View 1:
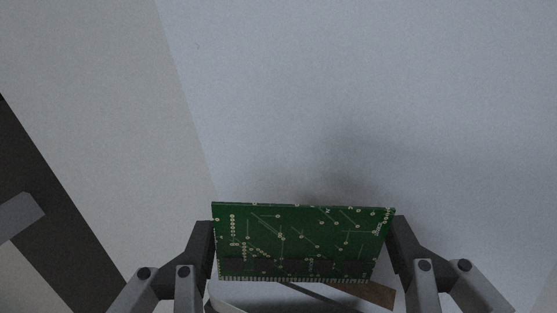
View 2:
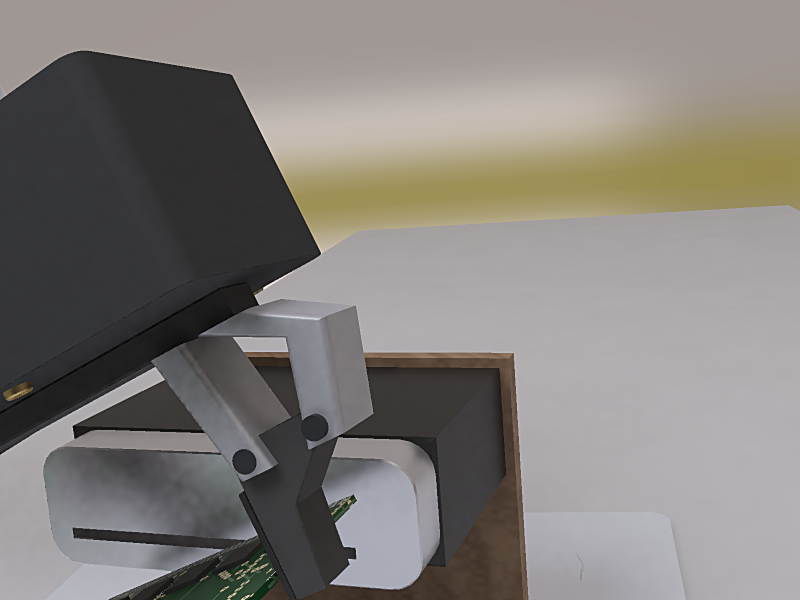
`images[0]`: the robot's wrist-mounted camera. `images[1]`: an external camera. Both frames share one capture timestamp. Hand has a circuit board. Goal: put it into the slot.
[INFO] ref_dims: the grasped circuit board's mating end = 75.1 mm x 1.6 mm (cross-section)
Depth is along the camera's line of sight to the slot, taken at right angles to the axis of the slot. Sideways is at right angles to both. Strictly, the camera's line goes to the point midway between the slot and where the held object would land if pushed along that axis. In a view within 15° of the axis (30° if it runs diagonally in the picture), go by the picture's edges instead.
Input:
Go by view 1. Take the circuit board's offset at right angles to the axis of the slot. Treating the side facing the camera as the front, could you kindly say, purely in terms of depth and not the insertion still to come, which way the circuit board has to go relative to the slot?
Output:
Toward the front

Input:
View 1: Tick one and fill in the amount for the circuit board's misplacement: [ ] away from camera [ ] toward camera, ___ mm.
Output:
Away from camera, 0.6 mm

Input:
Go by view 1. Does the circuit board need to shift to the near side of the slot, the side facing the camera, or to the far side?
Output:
near

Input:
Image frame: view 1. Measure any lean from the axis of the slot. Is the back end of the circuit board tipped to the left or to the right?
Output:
right

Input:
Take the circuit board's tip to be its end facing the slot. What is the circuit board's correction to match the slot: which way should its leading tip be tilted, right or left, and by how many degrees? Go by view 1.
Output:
Right, 3 degrees

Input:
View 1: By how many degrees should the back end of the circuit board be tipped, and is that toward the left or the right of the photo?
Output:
3°, toward the left.

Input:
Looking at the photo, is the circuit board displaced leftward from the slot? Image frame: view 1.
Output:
Yes

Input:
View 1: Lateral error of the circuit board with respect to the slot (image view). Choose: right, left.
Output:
Left

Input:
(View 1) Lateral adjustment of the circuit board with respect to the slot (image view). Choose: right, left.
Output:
Right

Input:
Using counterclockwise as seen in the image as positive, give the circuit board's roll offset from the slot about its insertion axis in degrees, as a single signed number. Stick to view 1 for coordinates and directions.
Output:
25

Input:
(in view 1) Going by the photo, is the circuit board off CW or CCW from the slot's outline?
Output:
It's off 25° CCW.
